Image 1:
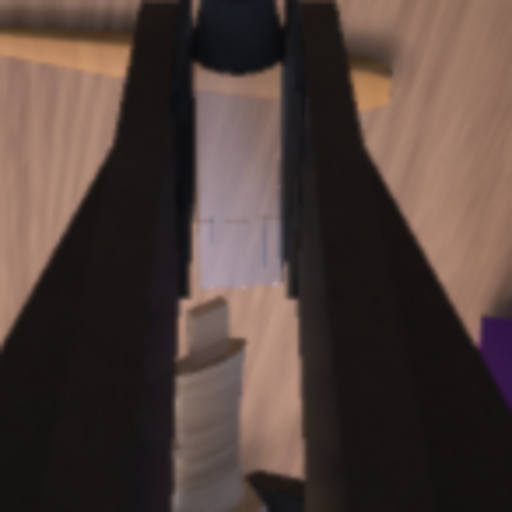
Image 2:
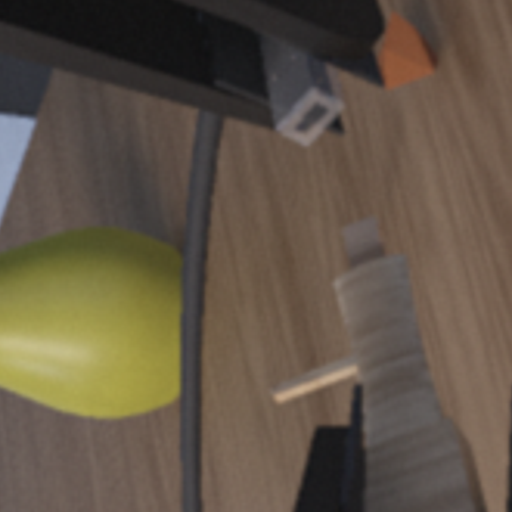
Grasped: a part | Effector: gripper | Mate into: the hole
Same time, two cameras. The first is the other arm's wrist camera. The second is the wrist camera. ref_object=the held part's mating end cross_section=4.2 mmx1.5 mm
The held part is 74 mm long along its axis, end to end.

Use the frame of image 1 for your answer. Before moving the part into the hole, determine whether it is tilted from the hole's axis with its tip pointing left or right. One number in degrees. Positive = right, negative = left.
1
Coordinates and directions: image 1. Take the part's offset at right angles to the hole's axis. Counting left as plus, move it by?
-3.0 mm
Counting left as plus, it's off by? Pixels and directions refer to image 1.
3.0 mm
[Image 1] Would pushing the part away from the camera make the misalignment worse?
Yes
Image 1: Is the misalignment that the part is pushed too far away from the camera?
Yes
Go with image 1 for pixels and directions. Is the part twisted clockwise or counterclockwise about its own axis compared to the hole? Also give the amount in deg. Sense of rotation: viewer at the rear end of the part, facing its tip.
clockwise, 27°
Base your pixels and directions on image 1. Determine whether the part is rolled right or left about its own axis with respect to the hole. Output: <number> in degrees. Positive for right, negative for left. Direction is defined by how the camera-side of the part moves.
27
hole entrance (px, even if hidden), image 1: (239, 270)
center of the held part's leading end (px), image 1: (208, 306)
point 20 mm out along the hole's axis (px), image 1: (240, 421)
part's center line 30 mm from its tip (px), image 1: (208, 500)
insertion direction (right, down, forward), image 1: [0.00, -0.86, -0.50]
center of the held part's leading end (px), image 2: (360, 225)
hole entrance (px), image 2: (311, 119)
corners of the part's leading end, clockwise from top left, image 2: (342, 228), (374, 214), (379, 222), (347, 235)
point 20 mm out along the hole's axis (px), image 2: (337, 243)
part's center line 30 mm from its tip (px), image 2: (407, 437)
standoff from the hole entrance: 11.4 mm
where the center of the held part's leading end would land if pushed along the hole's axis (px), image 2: (345, 158)
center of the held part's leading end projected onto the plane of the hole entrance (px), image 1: (206, 219)
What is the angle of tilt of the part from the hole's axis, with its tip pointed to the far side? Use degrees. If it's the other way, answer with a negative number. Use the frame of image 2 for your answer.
-1
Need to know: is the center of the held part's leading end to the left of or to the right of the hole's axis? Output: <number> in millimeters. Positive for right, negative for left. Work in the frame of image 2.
2.9
